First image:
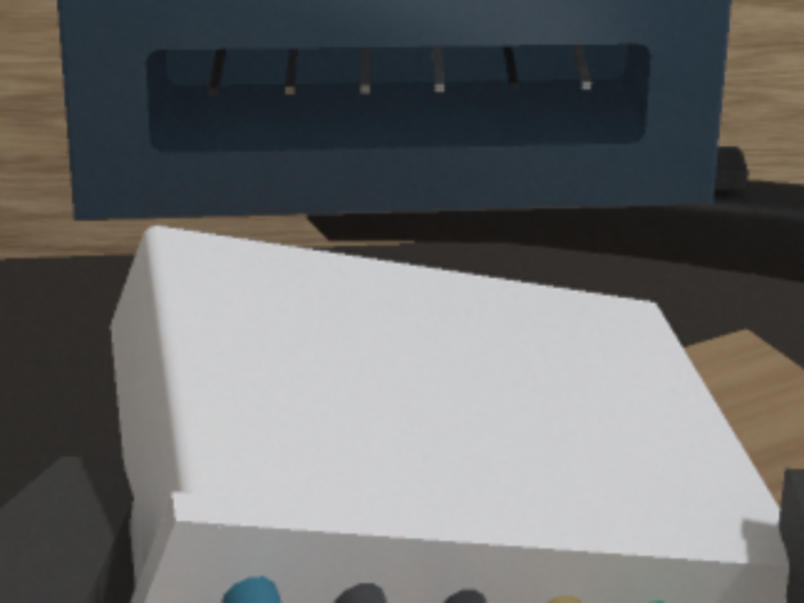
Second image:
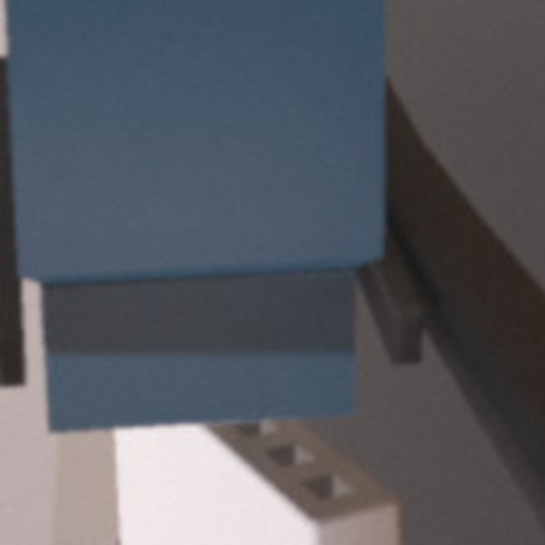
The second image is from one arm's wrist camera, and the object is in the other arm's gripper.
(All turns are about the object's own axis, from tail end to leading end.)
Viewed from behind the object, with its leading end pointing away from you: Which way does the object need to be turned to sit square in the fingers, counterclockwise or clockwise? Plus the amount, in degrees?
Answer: 19° counterclockwise
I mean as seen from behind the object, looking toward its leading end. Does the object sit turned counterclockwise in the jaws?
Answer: no
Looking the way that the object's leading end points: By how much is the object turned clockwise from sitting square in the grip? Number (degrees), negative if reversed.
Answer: +19
